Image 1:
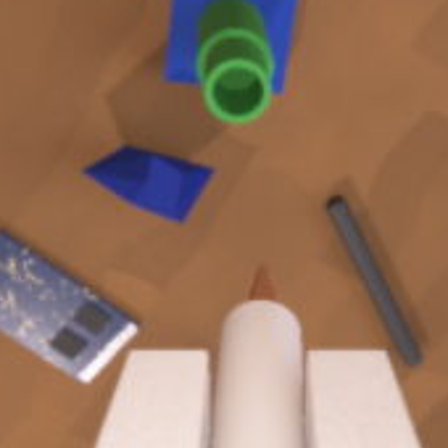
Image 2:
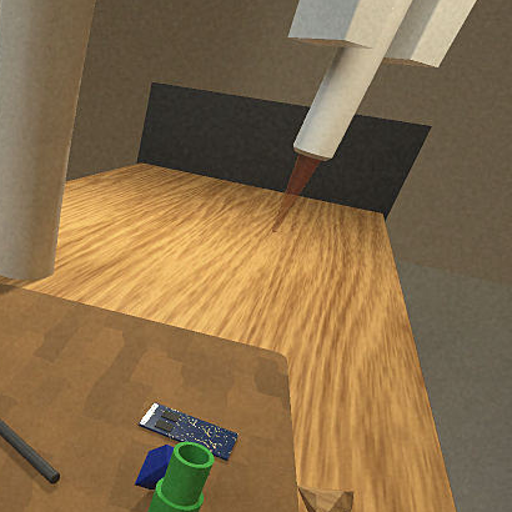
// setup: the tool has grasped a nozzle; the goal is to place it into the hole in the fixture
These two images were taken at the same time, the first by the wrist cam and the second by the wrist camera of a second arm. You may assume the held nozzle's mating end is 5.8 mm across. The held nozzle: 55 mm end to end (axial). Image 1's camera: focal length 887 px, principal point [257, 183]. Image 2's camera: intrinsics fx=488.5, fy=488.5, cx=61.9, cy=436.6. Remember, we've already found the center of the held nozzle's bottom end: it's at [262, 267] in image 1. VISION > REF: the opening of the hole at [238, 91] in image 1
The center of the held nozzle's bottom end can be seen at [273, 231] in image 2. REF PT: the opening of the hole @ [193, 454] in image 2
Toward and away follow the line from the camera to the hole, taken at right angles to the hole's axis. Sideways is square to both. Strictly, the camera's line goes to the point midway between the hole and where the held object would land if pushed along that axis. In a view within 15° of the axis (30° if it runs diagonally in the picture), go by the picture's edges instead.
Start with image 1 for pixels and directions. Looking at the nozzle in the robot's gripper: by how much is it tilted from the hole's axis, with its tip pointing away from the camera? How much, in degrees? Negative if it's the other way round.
+5
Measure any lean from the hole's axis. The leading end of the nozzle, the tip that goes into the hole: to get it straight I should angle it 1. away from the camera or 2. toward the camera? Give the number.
2
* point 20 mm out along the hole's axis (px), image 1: [241, 121]
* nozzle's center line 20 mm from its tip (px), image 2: [311, 154]
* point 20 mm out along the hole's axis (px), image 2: [209, 412]
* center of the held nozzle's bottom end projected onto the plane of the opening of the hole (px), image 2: [192, 454]
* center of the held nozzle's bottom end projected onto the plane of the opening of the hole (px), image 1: [241, 92]
